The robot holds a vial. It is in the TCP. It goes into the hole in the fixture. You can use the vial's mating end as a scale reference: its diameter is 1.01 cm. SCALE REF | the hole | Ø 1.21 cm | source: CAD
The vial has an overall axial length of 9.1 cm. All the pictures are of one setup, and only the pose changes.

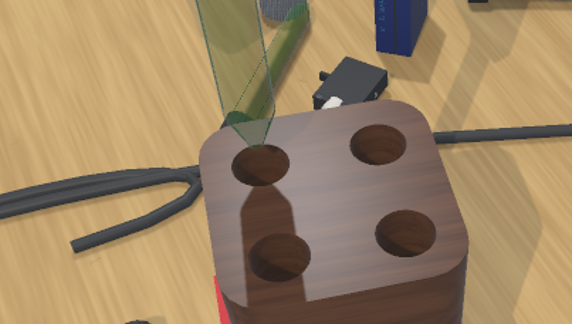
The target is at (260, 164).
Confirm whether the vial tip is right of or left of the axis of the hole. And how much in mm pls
0.0 mm

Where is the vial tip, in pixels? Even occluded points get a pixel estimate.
(256, 145)

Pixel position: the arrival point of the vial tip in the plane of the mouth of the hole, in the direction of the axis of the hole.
(260, 164)

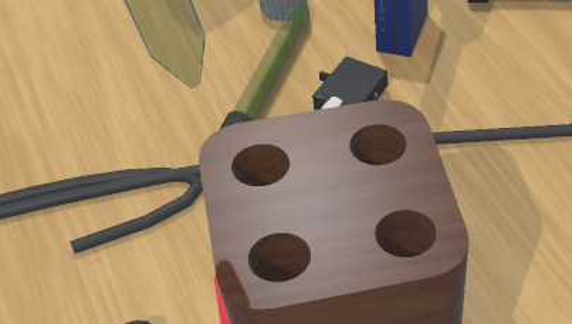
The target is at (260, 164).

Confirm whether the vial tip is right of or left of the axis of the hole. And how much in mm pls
left, 8.8 mm

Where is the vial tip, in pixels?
(193, 83)

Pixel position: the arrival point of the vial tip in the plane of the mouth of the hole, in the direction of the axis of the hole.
(219, 178)

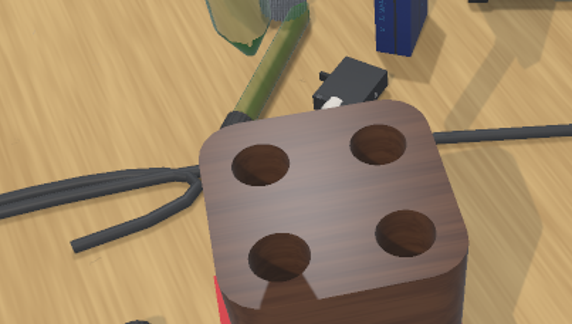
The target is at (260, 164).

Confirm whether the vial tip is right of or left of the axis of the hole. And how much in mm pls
right, 2.4 mm

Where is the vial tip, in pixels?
(250, 50)

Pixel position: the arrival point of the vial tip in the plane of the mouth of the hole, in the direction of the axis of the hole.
(271, 161)

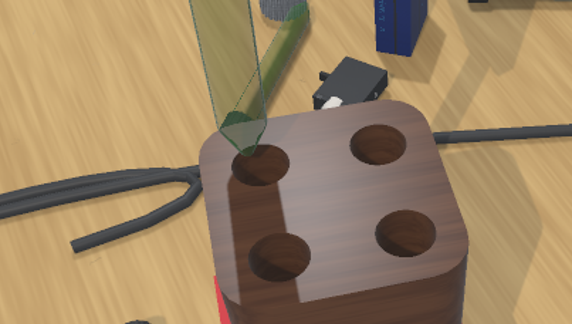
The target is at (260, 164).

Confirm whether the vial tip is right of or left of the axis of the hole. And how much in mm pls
left, 2.1 mm

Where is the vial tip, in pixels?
(247, 151)

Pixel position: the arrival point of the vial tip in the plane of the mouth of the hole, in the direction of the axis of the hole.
(247, 152)

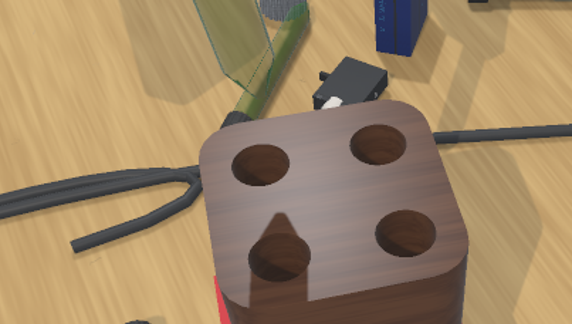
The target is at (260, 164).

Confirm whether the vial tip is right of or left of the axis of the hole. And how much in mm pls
right, 2.6 mm

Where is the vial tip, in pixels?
(260, 94)

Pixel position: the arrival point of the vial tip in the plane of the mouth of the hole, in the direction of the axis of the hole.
(272, 160)

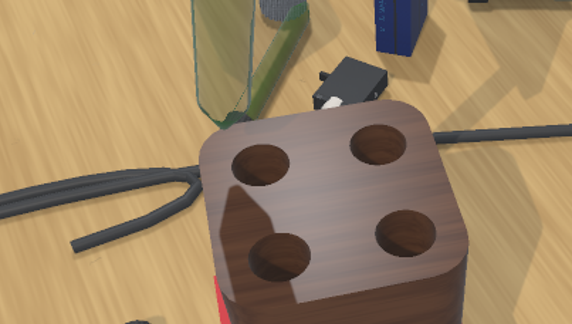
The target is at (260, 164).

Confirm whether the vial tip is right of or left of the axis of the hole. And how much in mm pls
left, 5.4 mm

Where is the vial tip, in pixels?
(223, 124)

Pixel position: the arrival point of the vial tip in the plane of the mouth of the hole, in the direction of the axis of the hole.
(232, 158)

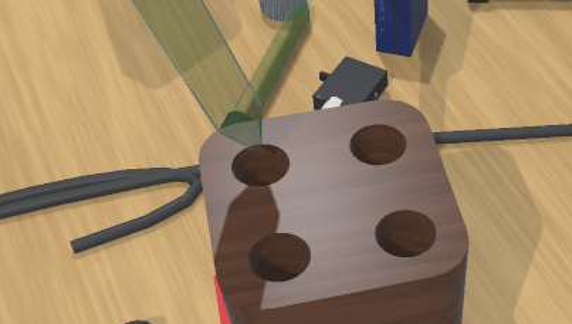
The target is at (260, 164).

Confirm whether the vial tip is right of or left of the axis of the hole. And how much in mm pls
left, 0.1 mm

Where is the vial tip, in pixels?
(256, 145)

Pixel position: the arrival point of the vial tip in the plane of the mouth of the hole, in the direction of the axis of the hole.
(259, 164)

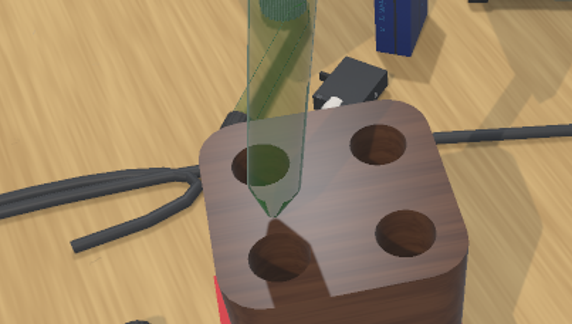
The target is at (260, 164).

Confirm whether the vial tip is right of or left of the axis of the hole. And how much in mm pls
right, 0.4 mm

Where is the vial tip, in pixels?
(272, 212)

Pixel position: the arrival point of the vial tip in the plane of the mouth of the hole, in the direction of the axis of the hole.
(273, 217)
